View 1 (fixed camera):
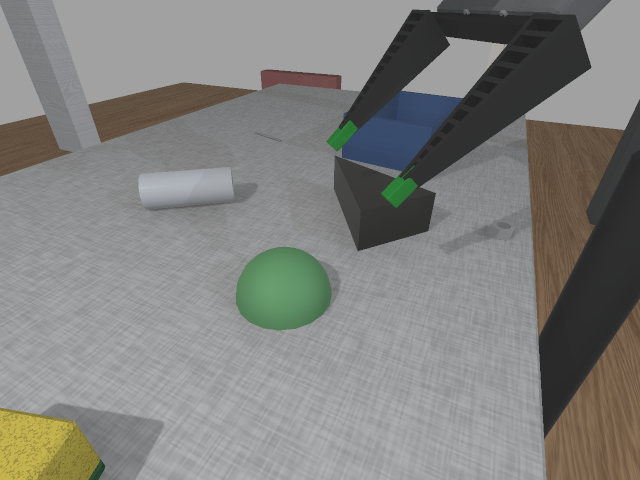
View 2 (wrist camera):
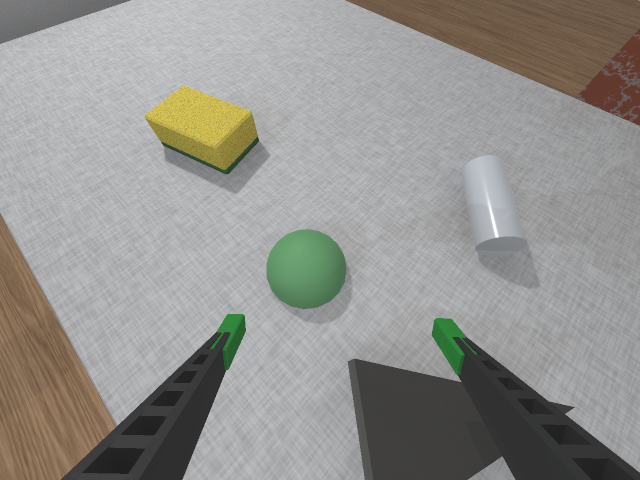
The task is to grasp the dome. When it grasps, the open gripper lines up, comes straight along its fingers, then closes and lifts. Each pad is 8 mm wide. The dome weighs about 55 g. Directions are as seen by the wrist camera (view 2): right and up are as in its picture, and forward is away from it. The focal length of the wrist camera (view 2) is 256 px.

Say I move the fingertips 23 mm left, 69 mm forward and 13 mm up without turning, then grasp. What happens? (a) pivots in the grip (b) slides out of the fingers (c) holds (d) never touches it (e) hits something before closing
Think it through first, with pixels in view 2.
Open fingertips: (242, 276) and (362, 279)
Their height above the table: 28 mm
Way in: clear.
The fingers overlap it by 3 mm from their tips.
They meet a corner or a slope.
That's too steep for friction to hold.
Answer: b
